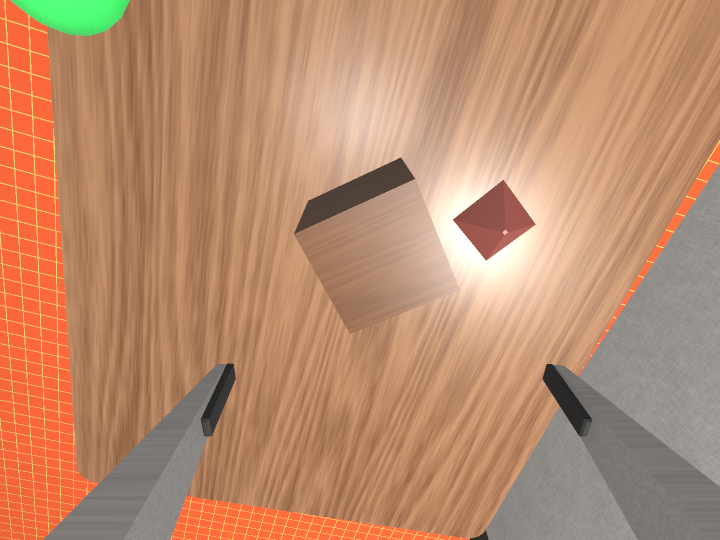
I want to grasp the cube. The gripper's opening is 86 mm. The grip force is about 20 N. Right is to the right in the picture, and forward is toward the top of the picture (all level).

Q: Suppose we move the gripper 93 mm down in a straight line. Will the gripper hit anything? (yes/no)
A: no
